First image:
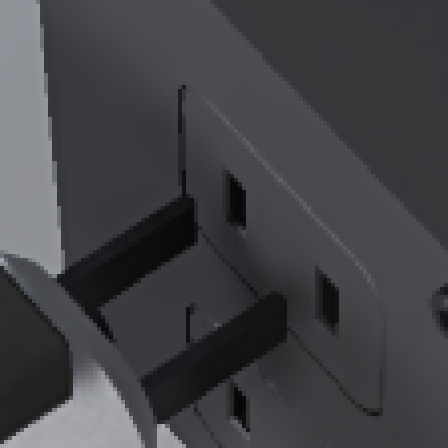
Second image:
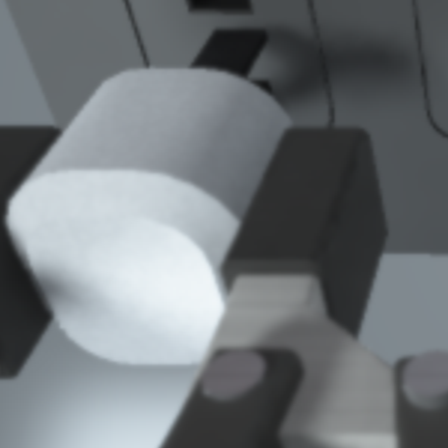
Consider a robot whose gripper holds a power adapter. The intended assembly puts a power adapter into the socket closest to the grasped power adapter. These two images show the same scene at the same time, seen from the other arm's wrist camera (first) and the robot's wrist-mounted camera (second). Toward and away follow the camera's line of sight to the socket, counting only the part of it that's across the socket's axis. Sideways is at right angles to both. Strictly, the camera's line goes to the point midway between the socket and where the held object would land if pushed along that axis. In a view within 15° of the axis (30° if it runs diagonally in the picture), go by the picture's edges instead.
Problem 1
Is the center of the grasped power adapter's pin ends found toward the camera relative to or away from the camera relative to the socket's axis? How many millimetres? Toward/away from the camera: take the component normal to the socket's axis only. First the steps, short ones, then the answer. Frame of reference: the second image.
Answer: The second image: tip at [254, 76], socket at [230, 47]
The first image: tip at [238, 264], socket at [280, 252]
Let g be the gap along the axis, d the offset away from the second image's camera, and s the offset to the right in the second image
s ≈ 4.2 mm
In the second image it looks 1.7 mm out along the axis: 0.59 g + 0.81 d - 0.02 s = 1.7
In the first image it looks 3.6 mm out along the axis: 0.94 g - 0.05 d + 0.33 s = 3.6
Solving: g = 2.4 mm, d = 0.5 mm
Final answer: away, 0.5 mm
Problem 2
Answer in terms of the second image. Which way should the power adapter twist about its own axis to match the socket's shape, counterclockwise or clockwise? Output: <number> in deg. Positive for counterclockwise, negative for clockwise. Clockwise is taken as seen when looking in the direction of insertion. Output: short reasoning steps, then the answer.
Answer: Across its tip, its midline runs from [229, 76] to [278, 76]
Matched to the socket, that would run from [229, 76] to [279, 77]
So it's rolled about 1° counterclockwise
Final answer: -1
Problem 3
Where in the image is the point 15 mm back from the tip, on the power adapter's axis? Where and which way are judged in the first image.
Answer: [99, 355]
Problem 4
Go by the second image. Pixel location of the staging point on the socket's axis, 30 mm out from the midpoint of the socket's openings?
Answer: [140, 192]
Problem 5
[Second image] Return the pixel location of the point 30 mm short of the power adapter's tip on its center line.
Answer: [169, 228]
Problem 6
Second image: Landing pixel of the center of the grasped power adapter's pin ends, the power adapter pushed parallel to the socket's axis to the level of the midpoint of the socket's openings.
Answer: [259, 66]
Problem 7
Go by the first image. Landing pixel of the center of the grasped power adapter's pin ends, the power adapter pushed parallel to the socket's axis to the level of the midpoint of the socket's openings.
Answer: [260, 250]
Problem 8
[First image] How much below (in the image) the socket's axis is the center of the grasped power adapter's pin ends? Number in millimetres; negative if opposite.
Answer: -1.2
